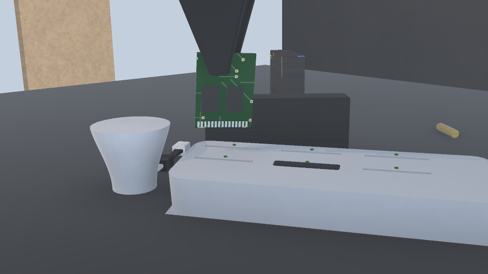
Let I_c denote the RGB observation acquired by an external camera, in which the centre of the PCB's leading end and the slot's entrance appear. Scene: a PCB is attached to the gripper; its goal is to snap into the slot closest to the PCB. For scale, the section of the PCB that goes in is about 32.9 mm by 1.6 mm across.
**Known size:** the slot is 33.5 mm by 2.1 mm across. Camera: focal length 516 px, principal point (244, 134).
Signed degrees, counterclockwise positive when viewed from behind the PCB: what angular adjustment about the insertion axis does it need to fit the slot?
-26
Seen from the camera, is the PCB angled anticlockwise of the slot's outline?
Yes
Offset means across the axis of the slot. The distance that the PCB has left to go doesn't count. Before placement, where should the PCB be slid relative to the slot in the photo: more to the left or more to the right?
It should be slid more to the right.
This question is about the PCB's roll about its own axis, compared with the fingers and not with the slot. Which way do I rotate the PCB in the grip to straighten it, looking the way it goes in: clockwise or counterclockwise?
clockwise
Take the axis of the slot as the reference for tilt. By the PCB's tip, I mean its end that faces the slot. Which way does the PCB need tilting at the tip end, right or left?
Right
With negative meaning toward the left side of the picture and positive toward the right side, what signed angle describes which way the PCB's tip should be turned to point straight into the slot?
+6°
